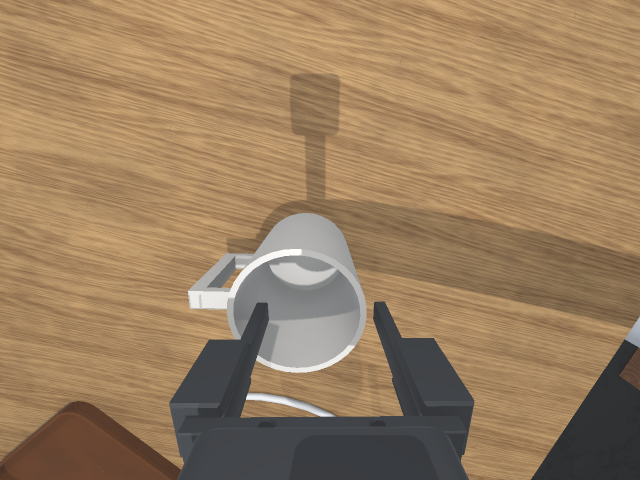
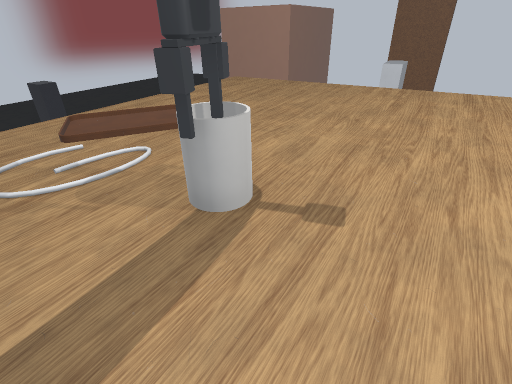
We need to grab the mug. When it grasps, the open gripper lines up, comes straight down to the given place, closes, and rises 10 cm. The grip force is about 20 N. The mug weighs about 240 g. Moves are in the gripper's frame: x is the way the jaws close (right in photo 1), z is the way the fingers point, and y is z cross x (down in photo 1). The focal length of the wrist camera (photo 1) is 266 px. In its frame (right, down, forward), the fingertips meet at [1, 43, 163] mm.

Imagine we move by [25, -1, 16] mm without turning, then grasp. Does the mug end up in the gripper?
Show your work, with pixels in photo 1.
Open fingertips: [310, 296] and [405, 296]
Their height above the table: 72 mm
Way in: clear.
The fingers overlap it by 31 mm from their tips.
Width at the pads: 5 mm
Once gripped, the pads press on it head-on.
Weight: about 240 g
Center of mass: [294, 273], 43 mm horizontally from the middle of where it's gripped
The pads can hold that.
Answer: Yes

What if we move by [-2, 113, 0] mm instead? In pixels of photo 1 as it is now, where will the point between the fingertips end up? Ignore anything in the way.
[319, 448]

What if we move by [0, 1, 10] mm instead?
[320, 303]

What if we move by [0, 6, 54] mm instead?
[320, 281]

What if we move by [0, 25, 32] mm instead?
[321, 317]

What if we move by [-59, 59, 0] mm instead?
[233, 389]

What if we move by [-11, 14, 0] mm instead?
[303, 330]

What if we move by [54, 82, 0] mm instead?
[398, 414]
